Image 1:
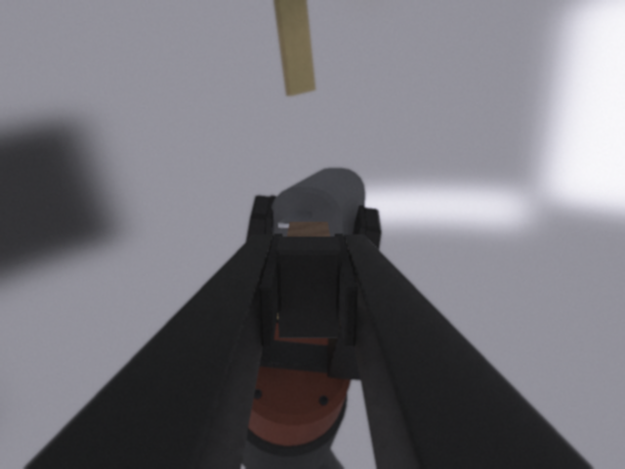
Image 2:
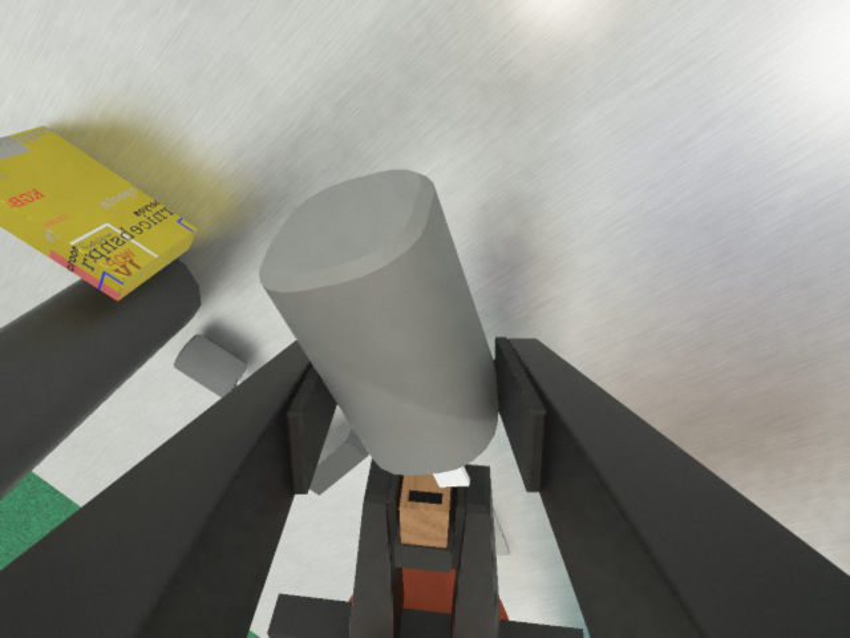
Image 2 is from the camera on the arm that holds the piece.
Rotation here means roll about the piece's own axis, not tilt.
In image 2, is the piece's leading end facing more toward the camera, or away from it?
away
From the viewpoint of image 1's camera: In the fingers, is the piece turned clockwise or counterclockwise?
counterclockwise
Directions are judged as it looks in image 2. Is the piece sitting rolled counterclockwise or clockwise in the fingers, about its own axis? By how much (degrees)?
clockwise, 9 degrees
